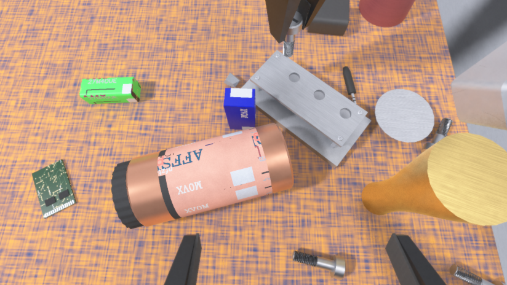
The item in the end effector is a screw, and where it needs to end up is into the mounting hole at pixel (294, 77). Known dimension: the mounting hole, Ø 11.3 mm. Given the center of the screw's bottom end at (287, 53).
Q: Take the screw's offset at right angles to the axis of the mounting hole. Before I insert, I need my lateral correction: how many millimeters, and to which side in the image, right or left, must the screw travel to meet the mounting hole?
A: 11.1 mm, right
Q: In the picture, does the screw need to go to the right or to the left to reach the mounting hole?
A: It needs to go to the right.
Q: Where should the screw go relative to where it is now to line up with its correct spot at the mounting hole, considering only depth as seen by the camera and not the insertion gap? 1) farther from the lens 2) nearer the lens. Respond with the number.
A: 2
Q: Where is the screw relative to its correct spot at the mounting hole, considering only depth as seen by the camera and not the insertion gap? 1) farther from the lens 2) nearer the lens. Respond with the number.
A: 1
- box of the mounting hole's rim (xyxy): [288, 72, 299, 82]
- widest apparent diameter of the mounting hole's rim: 11 px
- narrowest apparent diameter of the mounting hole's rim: 10 px
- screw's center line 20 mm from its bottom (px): (289, 39)
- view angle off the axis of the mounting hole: 30 degrees
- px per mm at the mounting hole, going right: 1.0
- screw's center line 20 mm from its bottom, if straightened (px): (290, 40)
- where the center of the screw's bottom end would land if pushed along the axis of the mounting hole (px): (285, 67)
